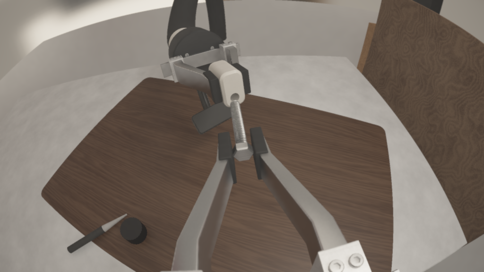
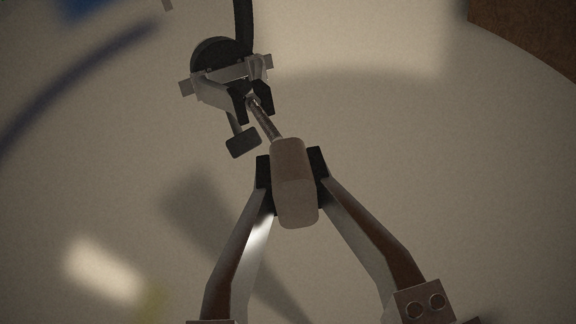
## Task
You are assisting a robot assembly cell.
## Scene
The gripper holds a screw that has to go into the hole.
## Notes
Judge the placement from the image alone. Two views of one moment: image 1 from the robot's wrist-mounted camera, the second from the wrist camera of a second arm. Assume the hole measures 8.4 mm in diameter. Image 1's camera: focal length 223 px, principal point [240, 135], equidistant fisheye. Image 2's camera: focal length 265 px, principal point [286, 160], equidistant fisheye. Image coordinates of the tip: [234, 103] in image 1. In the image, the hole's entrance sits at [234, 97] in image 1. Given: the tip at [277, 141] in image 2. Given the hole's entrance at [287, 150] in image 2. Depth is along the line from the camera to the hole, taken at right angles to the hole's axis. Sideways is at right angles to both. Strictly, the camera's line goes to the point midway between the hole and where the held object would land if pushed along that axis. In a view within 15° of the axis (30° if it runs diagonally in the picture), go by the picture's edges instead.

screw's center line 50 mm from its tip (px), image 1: [242, 149]
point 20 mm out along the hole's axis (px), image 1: [244, 107]
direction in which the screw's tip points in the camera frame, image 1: [-0.12, -0.70, 0.71]
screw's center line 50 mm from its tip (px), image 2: [252, 103]
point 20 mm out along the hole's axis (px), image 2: [284, 132]
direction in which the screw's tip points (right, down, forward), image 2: [0.40, 0.62, -0.68]
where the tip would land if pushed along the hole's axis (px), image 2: [279, 152]
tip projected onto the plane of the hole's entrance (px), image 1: [229, 98]

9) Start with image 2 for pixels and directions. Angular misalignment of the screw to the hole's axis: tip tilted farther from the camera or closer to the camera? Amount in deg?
farther, 8 degrees

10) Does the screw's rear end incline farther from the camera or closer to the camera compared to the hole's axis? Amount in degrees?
closer, 8 degrees

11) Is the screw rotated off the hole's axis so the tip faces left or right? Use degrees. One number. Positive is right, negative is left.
17

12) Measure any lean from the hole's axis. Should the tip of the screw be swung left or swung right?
It should be swung left.

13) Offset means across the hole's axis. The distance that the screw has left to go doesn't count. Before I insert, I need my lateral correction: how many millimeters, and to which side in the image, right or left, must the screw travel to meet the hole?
4.5 mm, right

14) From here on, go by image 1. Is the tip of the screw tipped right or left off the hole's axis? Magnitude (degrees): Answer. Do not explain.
right, 19 degrees

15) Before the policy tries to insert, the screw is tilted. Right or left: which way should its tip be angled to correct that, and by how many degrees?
Left, 19 degrees
